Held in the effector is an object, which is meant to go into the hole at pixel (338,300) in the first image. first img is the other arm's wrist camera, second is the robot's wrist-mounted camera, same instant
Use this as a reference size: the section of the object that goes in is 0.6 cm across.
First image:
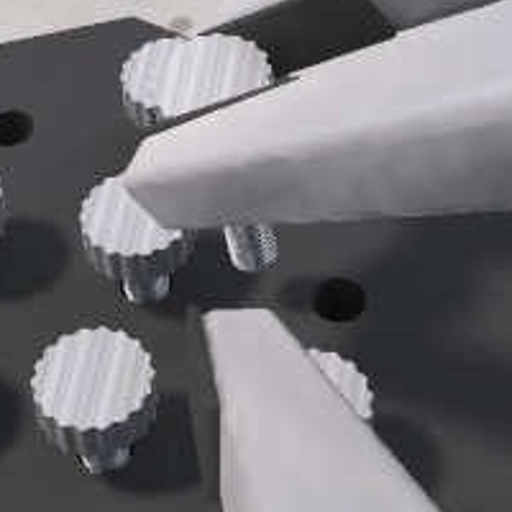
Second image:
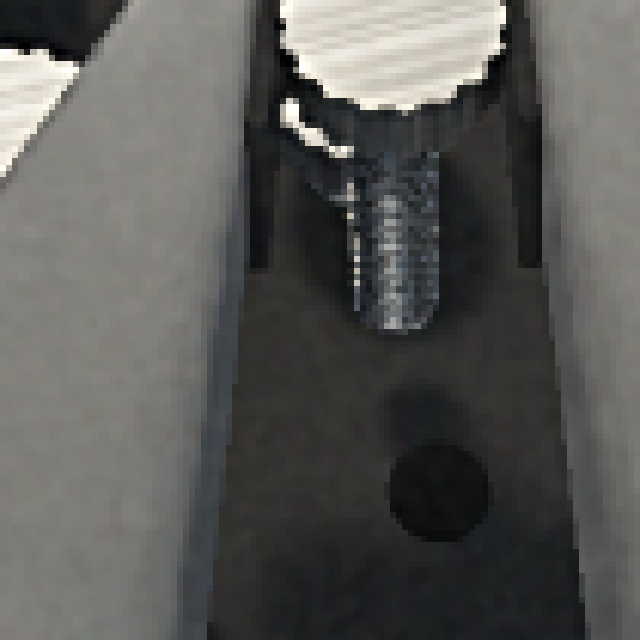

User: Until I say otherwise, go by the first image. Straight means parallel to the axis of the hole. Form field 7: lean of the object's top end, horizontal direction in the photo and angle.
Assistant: Left, 6°

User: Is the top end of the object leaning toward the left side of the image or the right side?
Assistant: Left side

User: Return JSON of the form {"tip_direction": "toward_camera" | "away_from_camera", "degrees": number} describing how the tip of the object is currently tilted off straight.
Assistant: {"tip_direction": "away_from_camera", "degrees": 2}

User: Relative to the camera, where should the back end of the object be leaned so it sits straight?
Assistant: Away from the camera

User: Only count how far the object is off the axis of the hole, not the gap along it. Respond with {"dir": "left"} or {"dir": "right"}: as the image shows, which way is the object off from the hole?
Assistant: {"dir": "left"}
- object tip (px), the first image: (254, 254)
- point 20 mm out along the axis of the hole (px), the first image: (332, 191)
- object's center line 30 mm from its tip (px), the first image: (213, 90)
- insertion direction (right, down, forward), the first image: [0.10, 0.81, 0.58]
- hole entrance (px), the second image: (439, 491)
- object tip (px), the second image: (395, 297)
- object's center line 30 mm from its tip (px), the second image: (393, 33)
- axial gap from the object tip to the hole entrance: 8.7 mm
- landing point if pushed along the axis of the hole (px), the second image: (385, 357)
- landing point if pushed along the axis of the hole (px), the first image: (259, 299)
